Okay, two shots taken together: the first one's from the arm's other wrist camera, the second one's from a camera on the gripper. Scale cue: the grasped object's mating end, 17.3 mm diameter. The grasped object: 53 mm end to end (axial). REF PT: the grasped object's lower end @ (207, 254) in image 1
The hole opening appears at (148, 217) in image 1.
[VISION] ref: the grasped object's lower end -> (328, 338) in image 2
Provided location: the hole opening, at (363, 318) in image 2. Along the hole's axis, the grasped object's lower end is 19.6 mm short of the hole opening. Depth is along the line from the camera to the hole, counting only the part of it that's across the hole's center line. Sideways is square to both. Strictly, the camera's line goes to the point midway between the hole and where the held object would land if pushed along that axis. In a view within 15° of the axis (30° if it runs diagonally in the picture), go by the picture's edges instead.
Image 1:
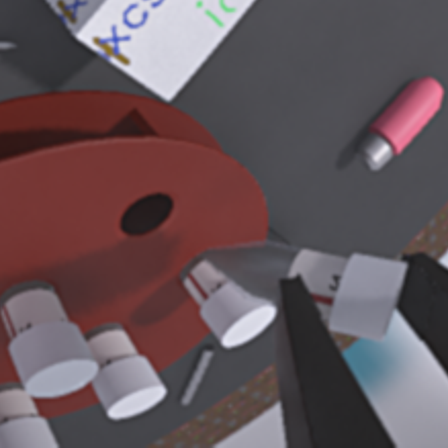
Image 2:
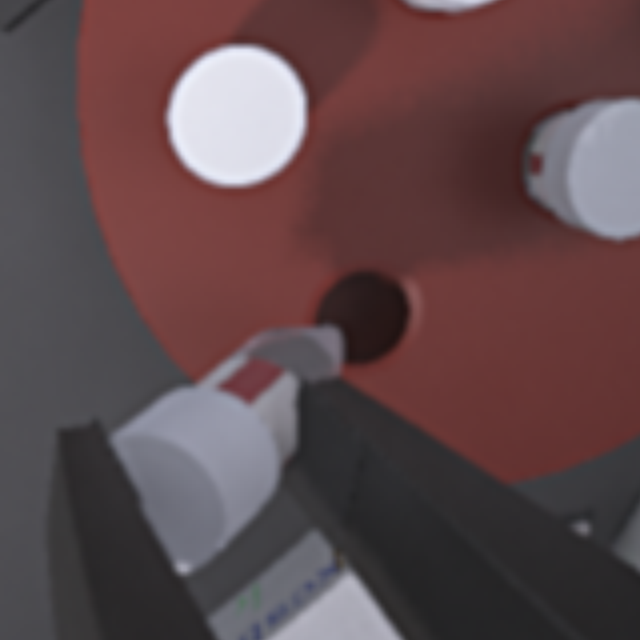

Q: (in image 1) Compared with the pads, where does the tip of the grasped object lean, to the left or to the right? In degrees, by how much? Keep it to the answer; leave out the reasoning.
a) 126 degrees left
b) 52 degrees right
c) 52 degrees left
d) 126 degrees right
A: c
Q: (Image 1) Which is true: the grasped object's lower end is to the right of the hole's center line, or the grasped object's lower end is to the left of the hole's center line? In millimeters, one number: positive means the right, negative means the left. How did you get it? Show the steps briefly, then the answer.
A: Tip at (207, 254), hole at (148, 217)
Gap along the axis ≈ 19.6 mm
Pushed straight in, it lands at (173, 211)
Its miss has a component of 23.2 px to the right
Scale that way ≈ 3.35 px/mm
Offset = 23.2 / 3.35 = 6.9 mm
Answer: +6.9
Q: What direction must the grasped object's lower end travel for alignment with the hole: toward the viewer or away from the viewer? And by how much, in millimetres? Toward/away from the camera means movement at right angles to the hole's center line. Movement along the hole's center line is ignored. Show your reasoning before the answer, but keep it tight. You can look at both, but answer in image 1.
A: Image 1: tip at (207, 254), hole at (148, 217)
Image 2: tip at (328, 338), hole at (363, 318)
Let g be the gap along the axis, d the offset away from image 1's camera, and s the offset to the right in image 1
s ≈ 6.9 mm
In image 1 it looks 18.6 mm out along the axis: 0.81 g + 0.59 d - 0.02 s = 18.6
In image 2 it looks -0.7 mm out along the axis: 0.25 g - 0.96 d - 0.12 s = -0.7
Solving: g = 19.5 mm, d = 5.0 mm
Answer: 5.0 mm toward
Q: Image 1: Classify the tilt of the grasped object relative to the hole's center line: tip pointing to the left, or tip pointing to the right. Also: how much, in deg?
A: 31 degrees left
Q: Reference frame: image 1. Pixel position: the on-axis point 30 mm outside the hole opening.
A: (200, 288)
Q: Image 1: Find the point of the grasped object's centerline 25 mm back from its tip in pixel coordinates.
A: (290, 279)
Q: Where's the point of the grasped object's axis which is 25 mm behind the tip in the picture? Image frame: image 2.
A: (259, 408)
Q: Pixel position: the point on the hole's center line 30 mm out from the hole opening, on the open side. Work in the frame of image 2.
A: (389, 357)
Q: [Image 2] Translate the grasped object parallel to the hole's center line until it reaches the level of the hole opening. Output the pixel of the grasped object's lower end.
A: (317, 315)
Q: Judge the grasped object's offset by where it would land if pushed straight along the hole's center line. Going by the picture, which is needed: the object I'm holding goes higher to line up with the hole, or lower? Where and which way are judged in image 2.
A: lower
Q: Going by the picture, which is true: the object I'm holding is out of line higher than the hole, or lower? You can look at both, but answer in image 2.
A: higher
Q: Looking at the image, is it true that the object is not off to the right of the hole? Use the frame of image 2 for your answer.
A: Yes
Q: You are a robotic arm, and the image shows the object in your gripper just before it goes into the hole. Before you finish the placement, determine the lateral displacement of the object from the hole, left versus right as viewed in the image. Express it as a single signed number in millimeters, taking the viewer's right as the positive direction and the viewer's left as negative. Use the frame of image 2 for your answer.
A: -8.4 mm
